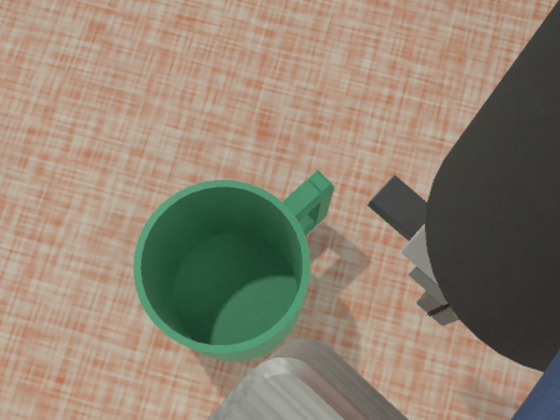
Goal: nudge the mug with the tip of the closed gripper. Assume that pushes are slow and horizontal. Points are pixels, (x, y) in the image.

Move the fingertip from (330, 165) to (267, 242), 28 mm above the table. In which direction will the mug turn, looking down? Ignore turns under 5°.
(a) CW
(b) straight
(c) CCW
b
